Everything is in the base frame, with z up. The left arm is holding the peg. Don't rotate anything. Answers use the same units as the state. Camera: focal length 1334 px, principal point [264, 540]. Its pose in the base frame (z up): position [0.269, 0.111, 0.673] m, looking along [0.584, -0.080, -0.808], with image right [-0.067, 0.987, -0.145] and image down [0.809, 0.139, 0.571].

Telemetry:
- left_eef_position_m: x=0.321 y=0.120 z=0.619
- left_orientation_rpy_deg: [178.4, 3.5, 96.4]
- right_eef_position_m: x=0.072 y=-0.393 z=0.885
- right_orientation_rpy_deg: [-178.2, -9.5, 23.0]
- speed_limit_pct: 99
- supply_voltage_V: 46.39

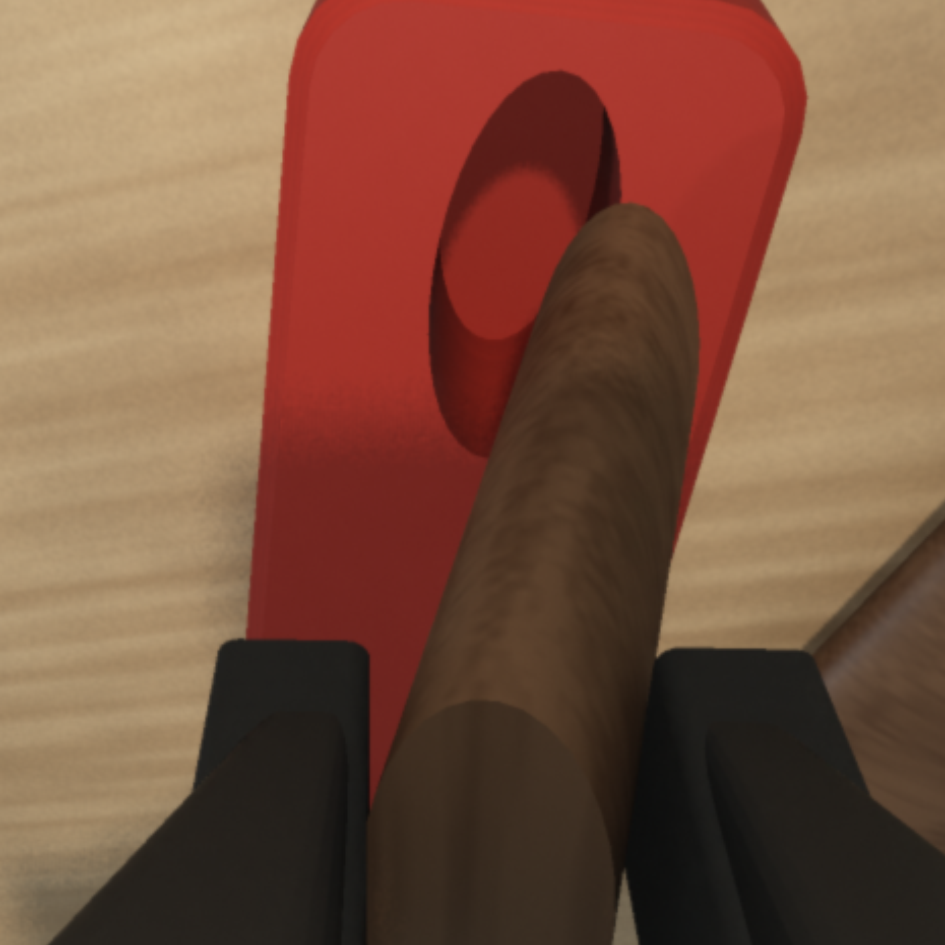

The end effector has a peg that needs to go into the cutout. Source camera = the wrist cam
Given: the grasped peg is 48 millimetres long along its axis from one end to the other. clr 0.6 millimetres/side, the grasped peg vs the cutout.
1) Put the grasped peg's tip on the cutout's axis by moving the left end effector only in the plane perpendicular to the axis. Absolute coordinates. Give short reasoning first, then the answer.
Now at x=0.321 y=0.120 z=0.619
Move by x=-0.005 y=-0.008 z=0.000
x: 0.321 - 0.005 = 0.316
y: 0.120 - 0.008 = 0.112
z: 0.619 + 0.000 = 0.619
Answer: x=0.316 y=0.112 z=0.619
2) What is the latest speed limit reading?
99%
